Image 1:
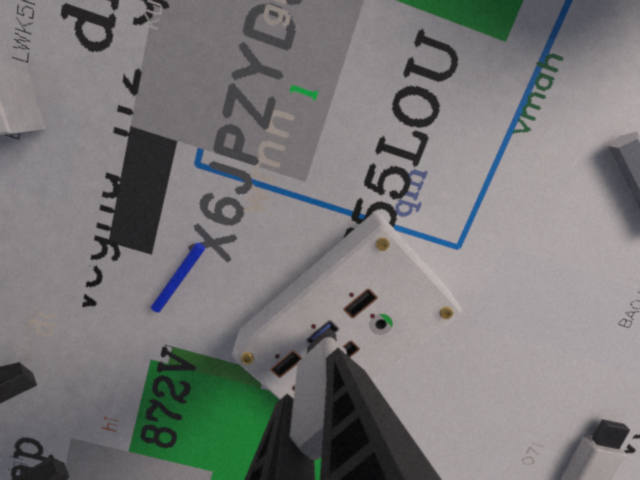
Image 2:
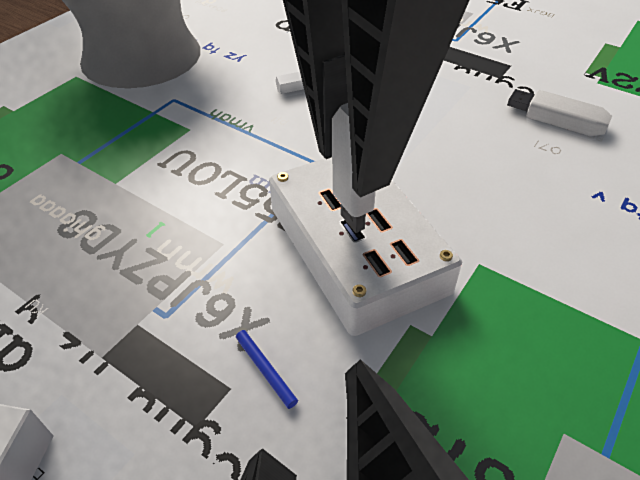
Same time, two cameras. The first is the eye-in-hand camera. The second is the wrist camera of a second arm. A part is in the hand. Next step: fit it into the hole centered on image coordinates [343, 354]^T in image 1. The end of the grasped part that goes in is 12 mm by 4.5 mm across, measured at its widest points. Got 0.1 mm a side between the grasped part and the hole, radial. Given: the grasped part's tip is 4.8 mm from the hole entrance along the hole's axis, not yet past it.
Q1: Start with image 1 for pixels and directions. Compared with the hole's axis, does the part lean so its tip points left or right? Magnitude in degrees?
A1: 1° right
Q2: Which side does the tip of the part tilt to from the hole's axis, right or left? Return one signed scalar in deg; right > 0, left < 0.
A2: 1
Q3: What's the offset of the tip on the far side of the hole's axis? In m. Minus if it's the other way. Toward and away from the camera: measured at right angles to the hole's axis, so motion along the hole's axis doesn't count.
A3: -0.0098
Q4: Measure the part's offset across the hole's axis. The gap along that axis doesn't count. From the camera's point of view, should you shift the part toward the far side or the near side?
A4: The far side
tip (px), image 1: (321, 340)
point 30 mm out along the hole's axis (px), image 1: (349, 404)
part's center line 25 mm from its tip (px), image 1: (321, 380)
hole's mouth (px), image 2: (378, 220)
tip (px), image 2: (352, 221)
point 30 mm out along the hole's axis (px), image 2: (384, 163)
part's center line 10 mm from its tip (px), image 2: (353, 204)
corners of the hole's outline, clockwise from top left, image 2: (366, 212), (376, 208), (391, 227), (381, 231)
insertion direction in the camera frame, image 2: [0.01, 0.67, 0.74]
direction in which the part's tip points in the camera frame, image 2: [0.02, 0.66, 0.75]
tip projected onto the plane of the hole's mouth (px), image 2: (352, 230)
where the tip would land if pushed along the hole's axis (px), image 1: (321, 334)
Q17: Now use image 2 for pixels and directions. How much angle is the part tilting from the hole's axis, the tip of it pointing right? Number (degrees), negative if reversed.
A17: 1
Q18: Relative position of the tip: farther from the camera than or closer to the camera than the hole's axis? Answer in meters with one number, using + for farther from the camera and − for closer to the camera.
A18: -0.0070
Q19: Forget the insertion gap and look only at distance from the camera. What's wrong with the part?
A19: Too close to the camera.
